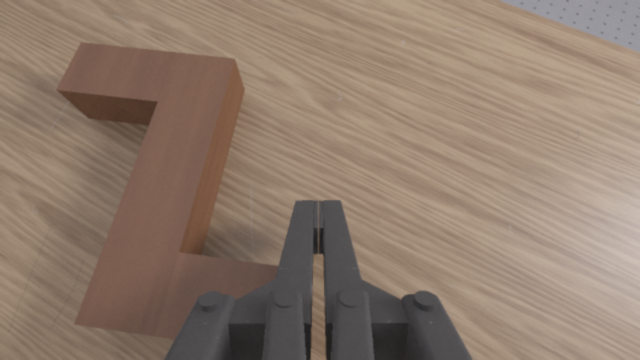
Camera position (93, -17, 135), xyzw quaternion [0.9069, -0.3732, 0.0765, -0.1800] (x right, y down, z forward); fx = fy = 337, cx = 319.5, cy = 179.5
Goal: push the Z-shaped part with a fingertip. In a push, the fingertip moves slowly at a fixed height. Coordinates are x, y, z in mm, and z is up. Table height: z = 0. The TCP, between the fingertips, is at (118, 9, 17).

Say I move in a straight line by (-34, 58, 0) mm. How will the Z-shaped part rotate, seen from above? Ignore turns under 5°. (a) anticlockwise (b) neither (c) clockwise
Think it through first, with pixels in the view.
The push goes from (318, 212) to (148, 169).
In the view, it goes mostly left.
The center of mass is at (178, 180). Projected to the push's height, it's at (172, 174).
The push's line passes through the center of mass.
Pushing left, through the center of mass, slides it with almost no turn.
Answer: b

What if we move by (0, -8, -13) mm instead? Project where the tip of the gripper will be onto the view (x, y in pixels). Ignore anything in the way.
(332, 235)

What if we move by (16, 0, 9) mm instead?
(350, 174)

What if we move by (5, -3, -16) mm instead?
(332, 221)

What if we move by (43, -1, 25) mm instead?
(413, 103)

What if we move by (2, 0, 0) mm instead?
(323, 208)
